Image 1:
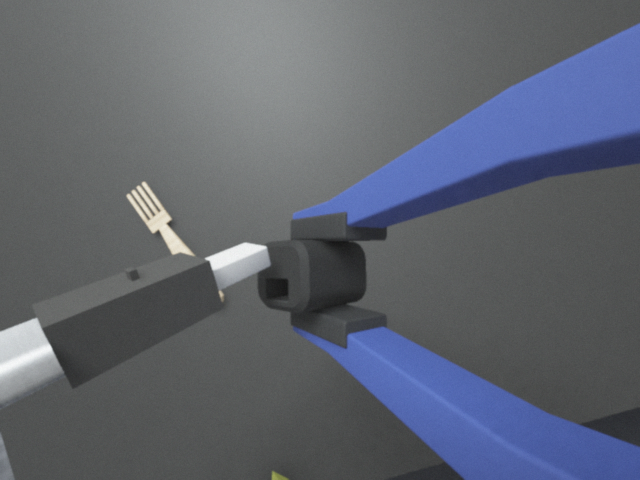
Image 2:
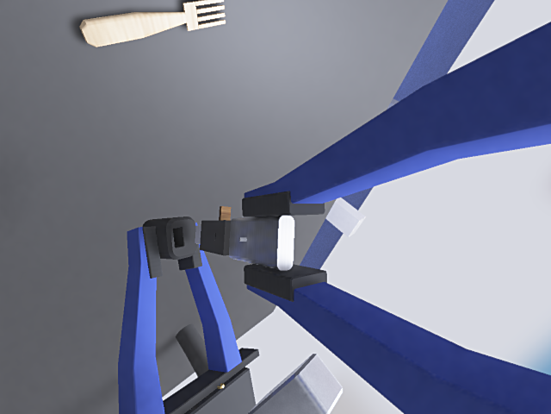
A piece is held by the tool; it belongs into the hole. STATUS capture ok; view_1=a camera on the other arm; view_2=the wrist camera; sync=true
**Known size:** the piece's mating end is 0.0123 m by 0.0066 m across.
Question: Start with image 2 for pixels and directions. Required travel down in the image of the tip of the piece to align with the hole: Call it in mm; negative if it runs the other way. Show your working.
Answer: Tip at (199, 234), hole at (178, 237)
Gap along the axis ≈ 6.8 mm
Pushed straight in, it lands at (193, 234)
Its miss has a component of 2.7 px up in the image
Scale that way ≈ 1.45 px/mm
Offset = 2.7 / 1.45 = 1.9 mm
So: 1.9
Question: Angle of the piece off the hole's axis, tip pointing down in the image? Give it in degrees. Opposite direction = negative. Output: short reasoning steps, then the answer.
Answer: Tip at (199, 234)
50 mm back along its center line: (232, 237)
If it were straight, that would be at (256, 233)
The difference has a component of 3.9 px down in the image
At about 1.77 px/mm, that's 3.9 / 1.77 = 2.2 mm
Its rear end leans asin(2.2 / 50) = 3° that way, so its tip points up in the image
So: -3
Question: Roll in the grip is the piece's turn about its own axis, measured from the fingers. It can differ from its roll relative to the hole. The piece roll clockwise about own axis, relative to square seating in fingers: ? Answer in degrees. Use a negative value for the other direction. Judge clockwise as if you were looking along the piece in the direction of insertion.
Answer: 5
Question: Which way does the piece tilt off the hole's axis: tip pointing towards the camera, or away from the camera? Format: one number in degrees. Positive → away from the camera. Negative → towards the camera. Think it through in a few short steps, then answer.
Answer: If it were straight, the piece would be seen about 40° from end-on
It's seen about 20° from end-on
Its rear end leans 40 - 20 = 20° towards the camera, so its tip points away from the camera
So: 20
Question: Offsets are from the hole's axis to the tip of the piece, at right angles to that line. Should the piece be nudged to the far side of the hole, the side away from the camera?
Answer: No
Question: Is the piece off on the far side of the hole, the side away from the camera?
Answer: Yes
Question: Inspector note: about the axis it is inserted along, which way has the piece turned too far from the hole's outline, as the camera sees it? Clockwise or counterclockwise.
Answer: clockwise
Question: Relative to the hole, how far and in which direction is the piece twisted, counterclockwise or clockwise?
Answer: It's twisted 9° clockwise.
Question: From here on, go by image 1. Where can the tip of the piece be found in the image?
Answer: (257, 253)
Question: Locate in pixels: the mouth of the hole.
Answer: (276, 289)
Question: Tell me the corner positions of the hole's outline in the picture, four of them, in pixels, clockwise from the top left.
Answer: (265, 277), (287, 279), (288, 301), (265, 298)
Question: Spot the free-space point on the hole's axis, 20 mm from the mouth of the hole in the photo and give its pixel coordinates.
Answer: (221, 295)
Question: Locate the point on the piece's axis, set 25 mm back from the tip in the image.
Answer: (184, 285)
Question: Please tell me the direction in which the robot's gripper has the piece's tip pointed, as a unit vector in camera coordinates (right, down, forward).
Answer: [0.66, -0.33, 0.67]
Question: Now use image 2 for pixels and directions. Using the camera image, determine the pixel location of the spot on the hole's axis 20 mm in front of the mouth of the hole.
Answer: (198, 237)
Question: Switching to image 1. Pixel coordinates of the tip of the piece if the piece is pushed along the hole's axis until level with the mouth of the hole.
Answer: (274, 253)
